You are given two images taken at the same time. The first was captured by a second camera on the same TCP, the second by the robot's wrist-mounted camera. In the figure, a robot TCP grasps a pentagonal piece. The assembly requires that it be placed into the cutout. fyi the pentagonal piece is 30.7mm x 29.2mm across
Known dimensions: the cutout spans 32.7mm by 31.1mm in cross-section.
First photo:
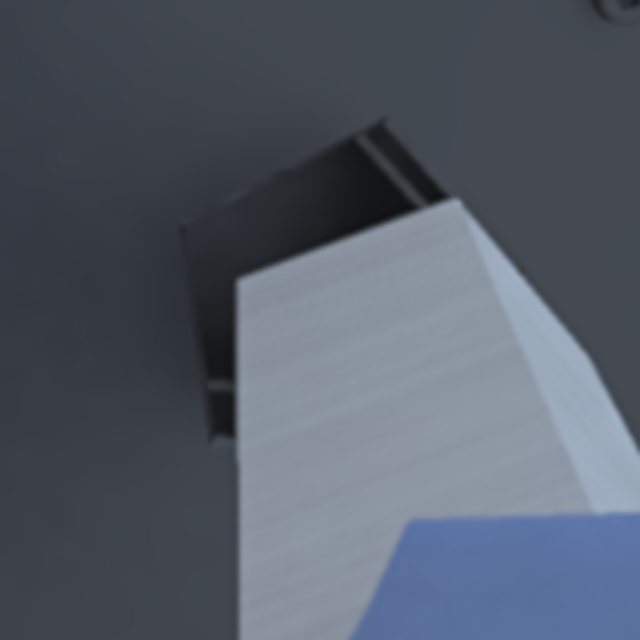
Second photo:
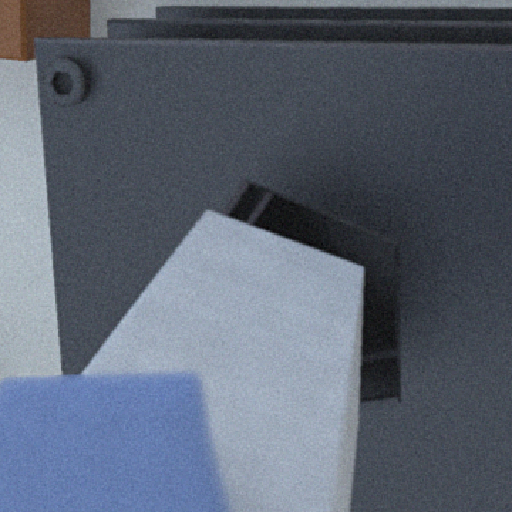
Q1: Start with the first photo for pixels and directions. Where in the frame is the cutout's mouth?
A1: [351, 304]
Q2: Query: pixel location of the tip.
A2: [402, 367]
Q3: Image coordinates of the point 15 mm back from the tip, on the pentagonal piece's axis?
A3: [420, 440]
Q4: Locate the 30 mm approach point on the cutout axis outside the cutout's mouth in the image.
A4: [482, 398]
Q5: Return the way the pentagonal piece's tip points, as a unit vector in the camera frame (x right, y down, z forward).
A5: [-0.25, -0.32, 0.91]
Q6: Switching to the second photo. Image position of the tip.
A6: [249, 336]
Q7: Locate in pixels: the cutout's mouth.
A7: [289, 311]
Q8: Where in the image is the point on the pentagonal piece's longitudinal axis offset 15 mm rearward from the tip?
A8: [231, 382]
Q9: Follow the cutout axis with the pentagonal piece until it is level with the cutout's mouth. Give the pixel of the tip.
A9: [293, 297]
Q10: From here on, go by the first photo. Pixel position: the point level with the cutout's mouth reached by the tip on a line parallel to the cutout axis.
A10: [346, 325]
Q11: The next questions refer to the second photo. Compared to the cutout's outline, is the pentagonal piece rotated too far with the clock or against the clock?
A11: with
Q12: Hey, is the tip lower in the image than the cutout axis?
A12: No
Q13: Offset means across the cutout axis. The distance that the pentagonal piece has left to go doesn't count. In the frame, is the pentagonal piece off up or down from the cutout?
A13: up
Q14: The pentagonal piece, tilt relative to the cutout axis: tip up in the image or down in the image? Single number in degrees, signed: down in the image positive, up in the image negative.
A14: 4
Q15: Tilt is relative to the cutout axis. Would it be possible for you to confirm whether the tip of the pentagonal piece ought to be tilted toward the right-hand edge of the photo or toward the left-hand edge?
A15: It ought to be tilted toward the right-hand edge.
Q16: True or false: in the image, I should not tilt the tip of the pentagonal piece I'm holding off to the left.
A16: True
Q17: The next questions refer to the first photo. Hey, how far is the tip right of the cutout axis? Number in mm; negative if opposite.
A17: -0.5
